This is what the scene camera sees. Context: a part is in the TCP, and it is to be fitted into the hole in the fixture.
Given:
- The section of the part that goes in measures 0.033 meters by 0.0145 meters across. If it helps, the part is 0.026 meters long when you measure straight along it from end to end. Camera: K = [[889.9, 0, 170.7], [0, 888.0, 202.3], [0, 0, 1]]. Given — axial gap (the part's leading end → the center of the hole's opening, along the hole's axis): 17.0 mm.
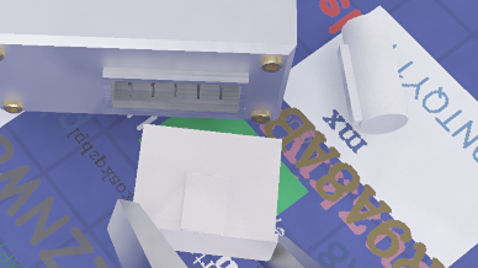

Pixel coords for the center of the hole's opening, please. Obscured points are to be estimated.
(175, 97)
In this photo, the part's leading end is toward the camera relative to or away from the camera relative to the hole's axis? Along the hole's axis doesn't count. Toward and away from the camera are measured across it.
toward
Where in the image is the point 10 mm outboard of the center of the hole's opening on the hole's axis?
(173, 131)
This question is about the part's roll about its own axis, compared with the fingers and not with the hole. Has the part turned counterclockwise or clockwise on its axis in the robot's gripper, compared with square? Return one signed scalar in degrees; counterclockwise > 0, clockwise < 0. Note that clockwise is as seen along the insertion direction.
+27
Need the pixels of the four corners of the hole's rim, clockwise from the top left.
(109, 80), (241, 85), (237, 112), (113, 107)
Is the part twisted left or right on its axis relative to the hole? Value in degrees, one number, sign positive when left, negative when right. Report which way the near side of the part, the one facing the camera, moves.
-1
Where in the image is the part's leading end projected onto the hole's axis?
(172, 156)
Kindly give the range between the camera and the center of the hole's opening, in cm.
23.4 cm
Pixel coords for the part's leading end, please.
(210, 143)
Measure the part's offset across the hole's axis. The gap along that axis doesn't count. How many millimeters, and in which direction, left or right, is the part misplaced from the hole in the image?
9 mm, right
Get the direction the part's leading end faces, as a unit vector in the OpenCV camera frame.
[0.11, -0.93, 0.35]
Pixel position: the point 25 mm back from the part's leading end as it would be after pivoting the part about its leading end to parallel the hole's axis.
(207, 240)
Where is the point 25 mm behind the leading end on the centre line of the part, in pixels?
(200, 239)
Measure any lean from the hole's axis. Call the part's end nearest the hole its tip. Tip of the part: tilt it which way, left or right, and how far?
4° to the left
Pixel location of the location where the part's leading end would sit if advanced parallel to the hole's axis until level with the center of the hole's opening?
(212, 82)
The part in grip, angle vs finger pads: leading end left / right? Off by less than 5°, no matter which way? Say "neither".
neither
